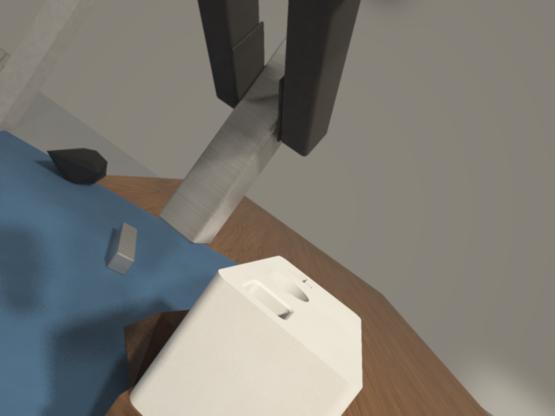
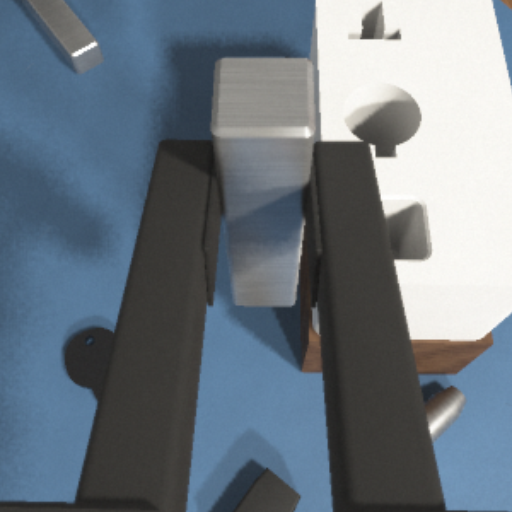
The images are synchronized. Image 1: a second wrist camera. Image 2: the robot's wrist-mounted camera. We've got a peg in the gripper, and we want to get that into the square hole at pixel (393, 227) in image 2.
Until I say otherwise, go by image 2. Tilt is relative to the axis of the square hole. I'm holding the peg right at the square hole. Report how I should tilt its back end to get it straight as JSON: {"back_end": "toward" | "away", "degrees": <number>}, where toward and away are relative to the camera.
{"back_end": "toward", "degrees": 2}
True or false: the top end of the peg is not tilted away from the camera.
False
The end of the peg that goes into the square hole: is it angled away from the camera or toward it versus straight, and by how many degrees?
Toward the camera, 2°
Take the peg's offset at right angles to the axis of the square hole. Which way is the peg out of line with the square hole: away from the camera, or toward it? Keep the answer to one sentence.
It is out of line toward the camera.
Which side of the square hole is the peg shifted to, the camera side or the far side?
The camera side, 23.6 mm.
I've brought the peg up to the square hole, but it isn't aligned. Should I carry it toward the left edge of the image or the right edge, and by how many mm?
The right edge, 27.8 mm
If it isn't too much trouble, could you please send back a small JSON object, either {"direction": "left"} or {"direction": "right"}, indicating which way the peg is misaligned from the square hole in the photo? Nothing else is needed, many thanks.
{"direction": "left"}
